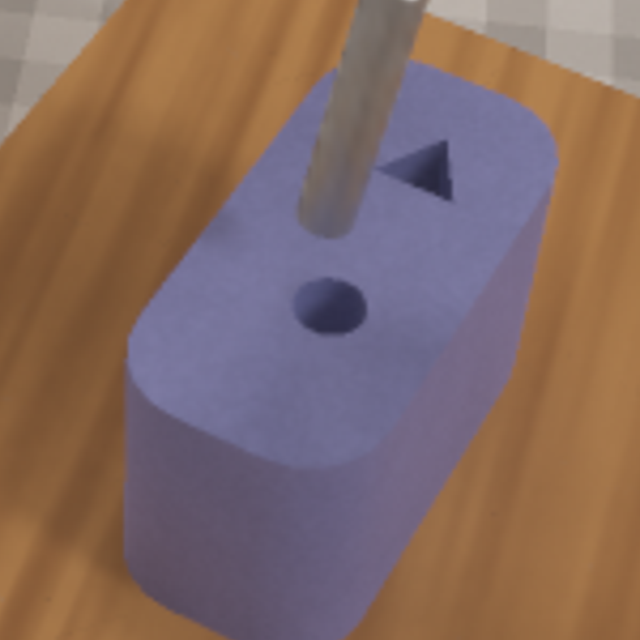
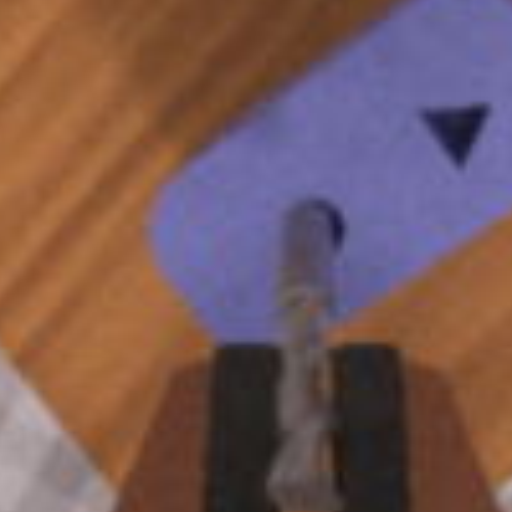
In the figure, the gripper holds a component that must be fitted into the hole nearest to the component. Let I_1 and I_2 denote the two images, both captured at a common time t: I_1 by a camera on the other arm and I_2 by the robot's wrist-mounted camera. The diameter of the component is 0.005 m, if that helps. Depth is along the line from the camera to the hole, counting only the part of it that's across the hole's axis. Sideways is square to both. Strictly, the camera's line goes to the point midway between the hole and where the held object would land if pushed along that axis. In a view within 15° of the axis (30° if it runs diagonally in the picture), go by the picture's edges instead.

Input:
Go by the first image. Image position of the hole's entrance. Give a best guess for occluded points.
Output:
(329, 306)

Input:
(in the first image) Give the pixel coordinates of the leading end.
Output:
(324, 219)

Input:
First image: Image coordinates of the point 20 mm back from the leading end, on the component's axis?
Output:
(381, 36)

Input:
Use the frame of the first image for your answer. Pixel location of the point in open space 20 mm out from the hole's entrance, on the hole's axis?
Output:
(350, 135)

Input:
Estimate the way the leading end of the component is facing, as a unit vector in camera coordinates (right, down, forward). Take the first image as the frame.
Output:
[-0.19, 0.61, 0.77]

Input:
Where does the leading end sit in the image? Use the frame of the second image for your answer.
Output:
(306, 223)

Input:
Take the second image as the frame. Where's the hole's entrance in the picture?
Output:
(315, 228)

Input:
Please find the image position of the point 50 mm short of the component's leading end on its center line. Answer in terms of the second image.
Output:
(305, 439)

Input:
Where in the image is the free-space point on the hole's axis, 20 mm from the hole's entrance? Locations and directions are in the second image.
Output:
(288, 282)

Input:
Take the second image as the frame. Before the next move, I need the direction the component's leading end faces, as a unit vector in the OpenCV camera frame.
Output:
[0.00, -0.34, 0.94]

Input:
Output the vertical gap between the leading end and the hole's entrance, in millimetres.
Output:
8 mm

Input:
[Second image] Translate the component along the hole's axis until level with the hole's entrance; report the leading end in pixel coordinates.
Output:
(316, 205)

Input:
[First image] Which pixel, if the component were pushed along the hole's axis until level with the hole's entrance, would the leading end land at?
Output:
(317, 285)

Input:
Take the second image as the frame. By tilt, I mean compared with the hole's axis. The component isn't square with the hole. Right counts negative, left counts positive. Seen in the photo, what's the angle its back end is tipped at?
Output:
-7.9°

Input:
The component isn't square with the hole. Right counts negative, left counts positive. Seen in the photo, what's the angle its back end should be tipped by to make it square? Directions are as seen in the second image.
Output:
7.9°

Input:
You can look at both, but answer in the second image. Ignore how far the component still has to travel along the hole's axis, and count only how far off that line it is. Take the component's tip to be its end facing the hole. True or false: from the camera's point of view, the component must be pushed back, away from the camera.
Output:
True

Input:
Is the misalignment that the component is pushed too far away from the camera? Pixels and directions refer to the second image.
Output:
No
